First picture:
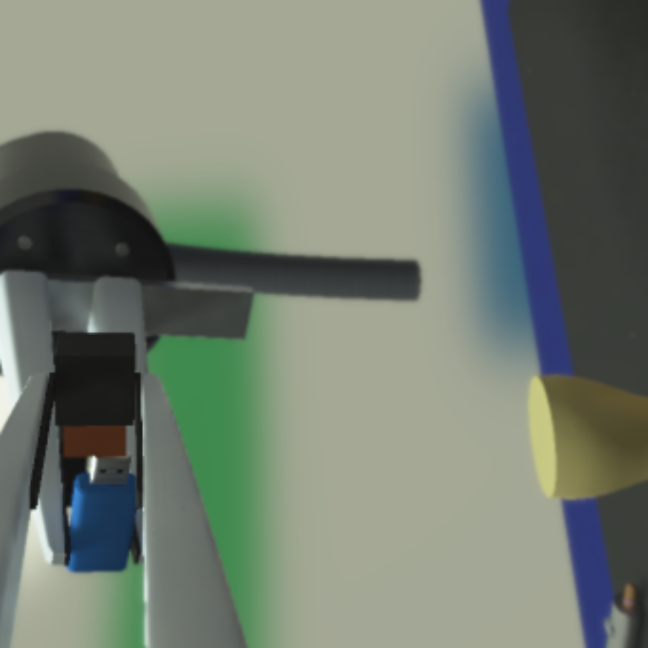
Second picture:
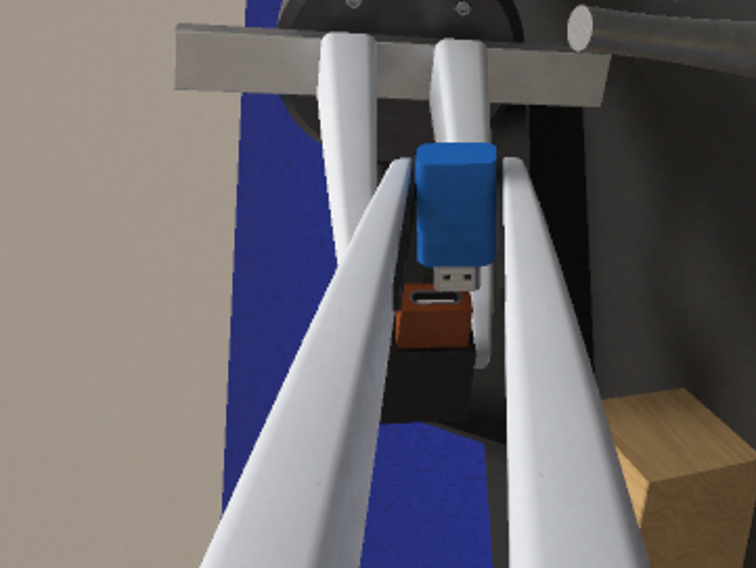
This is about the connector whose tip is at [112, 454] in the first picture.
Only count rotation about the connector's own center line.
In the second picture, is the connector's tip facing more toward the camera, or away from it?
Away
